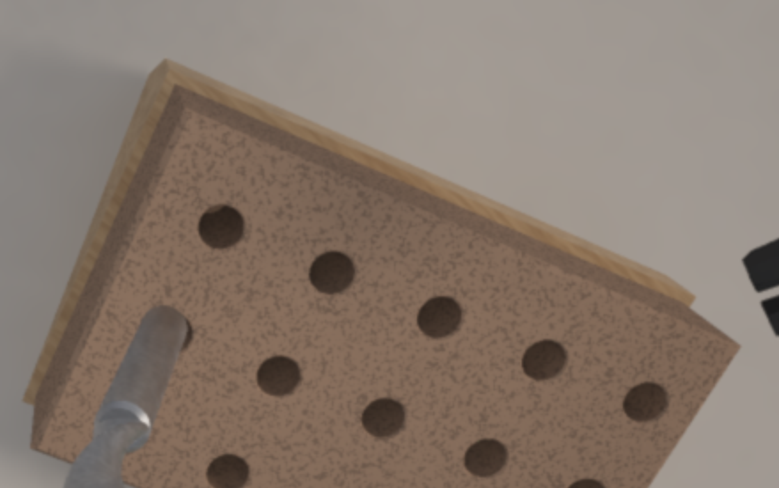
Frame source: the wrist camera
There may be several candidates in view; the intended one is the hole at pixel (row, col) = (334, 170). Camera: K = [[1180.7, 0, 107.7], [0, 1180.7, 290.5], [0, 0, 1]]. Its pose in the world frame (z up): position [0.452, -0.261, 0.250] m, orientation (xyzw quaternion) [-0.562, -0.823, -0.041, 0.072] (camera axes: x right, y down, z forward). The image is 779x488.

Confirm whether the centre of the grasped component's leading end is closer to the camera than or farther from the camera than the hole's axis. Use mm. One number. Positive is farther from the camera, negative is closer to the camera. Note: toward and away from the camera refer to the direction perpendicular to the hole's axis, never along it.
-7.8
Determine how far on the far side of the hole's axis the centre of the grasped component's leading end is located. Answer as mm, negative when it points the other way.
-7.8
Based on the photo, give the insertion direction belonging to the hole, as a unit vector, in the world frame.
[-0.38, 0.00, -0.92]
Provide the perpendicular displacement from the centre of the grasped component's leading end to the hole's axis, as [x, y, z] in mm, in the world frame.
[5.7, 4.8, -2.3]
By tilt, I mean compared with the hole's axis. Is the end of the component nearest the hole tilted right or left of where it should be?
right
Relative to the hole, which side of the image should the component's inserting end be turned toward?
Left
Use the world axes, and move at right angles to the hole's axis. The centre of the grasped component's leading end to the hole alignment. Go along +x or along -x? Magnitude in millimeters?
5.7 mm +x
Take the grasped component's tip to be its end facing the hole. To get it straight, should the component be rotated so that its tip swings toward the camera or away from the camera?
Toward the camera
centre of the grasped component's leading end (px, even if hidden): [164, 325]
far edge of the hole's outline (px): [173, 354]
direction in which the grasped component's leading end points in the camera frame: [0.18, -0.30, 0.93]
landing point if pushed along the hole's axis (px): [159, 295]
